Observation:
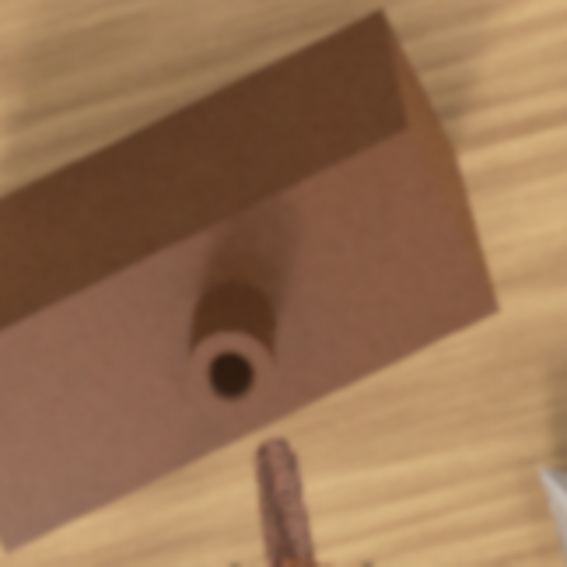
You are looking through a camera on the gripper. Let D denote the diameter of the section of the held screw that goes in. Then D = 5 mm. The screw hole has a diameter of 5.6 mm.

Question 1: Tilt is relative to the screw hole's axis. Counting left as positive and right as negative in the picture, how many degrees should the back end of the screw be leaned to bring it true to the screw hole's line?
5°

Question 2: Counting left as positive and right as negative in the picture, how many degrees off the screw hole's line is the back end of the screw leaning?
-5°

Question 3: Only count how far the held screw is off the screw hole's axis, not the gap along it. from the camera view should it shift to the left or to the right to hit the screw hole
to the left

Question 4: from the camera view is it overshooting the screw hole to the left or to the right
to the right

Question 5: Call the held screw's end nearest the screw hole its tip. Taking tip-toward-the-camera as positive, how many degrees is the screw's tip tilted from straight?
-5 degrees

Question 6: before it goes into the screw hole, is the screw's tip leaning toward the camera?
no

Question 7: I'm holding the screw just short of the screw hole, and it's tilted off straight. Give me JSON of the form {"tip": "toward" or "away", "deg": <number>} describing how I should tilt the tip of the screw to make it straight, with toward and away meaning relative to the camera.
{"tip": "toward", "deg": 5}

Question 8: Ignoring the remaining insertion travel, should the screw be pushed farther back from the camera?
Yes.

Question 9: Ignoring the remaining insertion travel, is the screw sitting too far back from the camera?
No.
